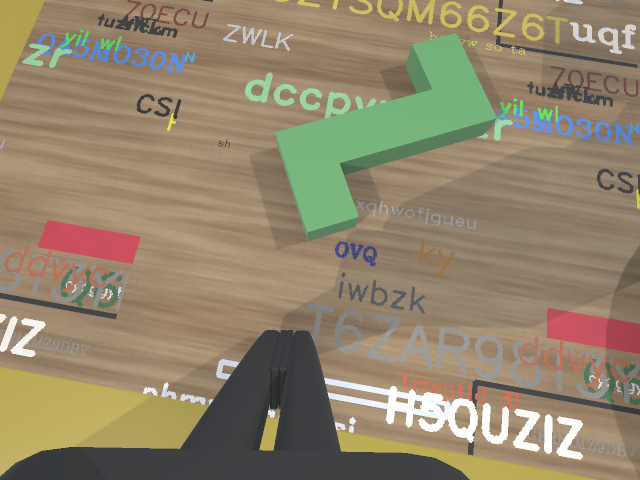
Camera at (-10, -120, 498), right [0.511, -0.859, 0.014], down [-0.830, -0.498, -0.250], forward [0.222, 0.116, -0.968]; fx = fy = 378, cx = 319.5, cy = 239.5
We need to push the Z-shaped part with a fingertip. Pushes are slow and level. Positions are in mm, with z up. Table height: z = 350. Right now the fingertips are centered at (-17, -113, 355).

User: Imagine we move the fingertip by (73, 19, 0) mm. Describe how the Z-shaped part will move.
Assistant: It slides, and turns clockwise by about 20° (seen from above).
